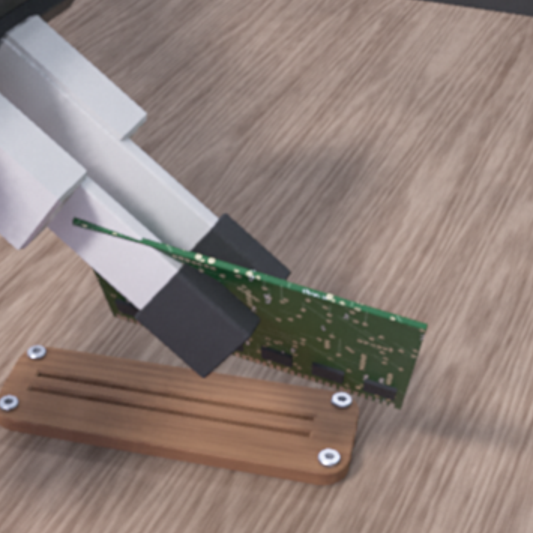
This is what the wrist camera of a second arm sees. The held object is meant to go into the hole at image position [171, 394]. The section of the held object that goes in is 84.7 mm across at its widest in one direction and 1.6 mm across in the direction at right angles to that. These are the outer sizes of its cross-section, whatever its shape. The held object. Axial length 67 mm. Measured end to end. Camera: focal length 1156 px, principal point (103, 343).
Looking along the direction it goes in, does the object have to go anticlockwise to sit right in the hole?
Yes

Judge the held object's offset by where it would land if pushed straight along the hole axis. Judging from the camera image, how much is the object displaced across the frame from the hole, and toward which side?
23 mm toward the right

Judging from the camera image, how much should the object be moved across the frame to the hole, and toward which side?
23 mm toward the left

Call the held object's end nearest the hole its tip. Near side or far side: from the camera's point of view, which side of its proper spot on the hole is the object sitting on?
Near side

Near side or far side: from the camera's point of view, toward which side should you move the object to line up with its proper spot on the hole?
Far side

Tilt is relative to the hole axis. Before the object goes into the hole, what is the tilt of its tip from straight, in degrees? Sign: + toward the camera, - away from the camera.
-33.8°

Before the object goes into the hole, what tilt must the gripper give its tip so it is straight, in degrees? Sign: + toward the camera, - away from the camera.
+33.8°

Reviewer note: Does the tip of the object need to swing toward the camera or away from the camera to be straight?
The tip needs to swing 33.8° toward the camera.

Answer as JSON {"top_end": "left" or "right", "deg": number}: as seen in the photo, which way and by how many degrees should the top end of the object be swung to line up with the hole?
{"top_end": "right", "deg": 4.3}
